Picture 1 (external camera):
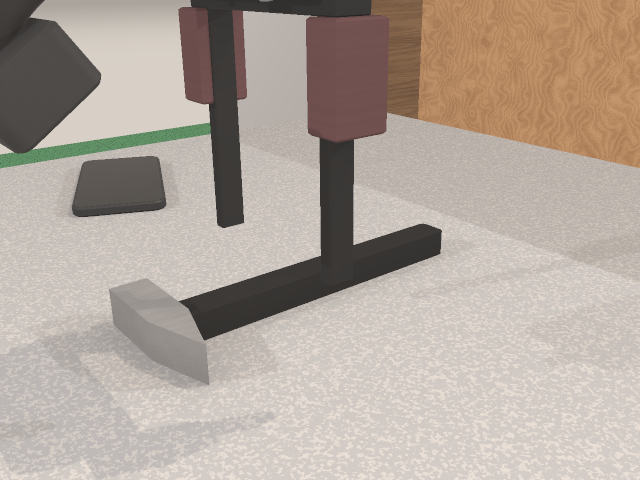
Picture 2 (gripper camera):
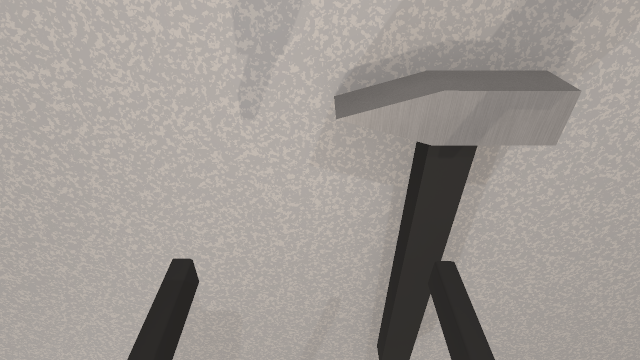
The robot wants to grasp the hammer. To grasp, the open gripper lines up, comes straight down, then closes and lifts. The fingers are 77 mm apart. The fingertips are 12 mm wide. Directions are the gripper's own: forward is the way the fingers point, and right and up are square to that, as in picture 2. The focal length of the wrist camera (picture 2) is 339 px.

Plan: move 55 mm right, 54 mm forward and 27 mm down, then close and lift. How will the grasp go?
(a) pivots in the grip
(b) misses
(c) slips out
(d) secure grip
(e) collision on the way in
d

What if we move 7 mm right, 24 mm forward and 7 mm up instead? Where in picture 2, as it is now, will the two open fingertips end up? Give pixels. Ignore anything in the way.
(231, 207) and (436, 209)

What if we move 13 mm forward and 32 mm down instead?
(221, 297) and (407, 298)

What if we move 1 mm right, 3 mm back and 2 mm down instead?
(198, 282) and (434, 284)

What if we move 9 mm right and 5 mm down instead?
(226, 281) and (453, 284)

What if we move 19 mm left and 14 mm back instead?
(117, 309) and (380, 311)

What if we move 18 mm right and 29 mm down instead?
(258, 321) and (461, 322)

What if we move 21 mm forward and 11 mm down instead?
(217, 247) and (411, 249)
